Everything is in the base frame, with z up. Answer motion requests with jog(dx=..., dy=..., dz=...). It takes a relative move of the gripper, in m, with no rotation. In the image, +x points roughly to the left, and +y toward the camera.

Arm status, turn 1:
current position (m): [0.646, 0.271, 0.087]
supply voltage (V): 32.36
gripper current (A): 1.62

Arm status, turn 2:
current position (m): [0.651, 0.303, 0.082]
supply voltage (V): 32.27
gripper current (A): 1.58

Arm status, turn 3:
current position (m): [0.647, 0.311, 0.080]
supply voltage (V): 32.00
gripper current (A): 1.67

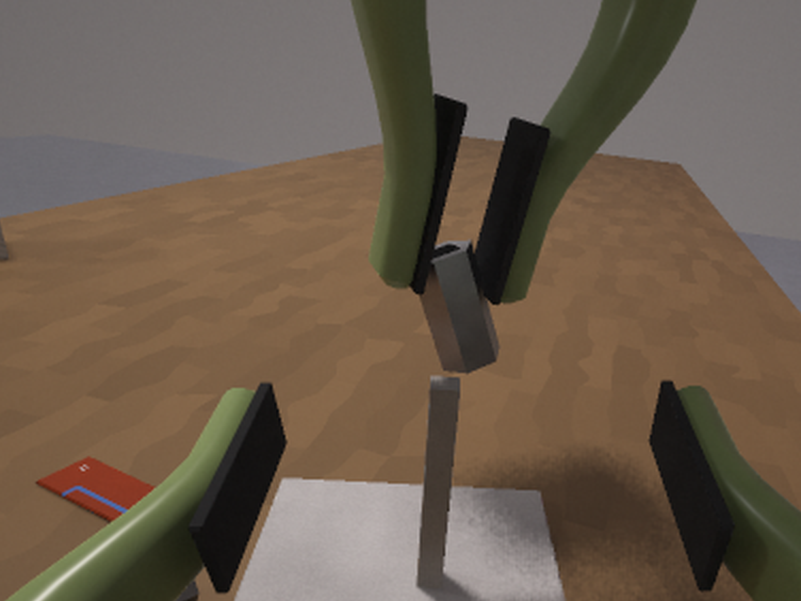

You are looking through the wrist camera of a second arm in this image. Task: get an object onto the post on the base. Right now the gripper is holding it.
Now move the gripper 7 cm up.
jog(dx=0.000, dy=0.000, dz=0.070)

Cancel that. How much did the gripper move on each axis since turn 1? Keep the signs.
[0.001, 0.040, -0.007]

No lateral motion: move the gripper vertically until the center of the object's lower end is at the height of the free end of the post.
jog(dx=0.000, dy=0.000, dz=-0.004)

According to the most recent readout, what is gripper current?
1.67 A
